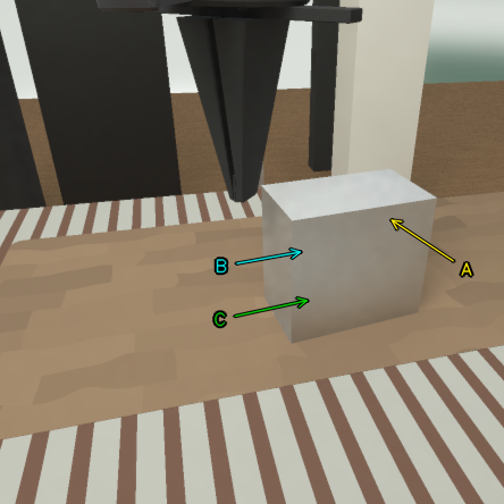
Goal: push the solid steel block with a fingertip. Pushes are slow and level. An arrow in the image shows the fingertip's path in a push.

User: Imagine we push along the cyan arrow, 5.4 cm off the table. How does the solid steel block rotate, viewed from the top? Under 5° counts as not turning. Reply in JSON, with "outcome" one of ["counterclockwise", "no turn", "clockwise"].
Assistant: {"outcome": "no turn"}
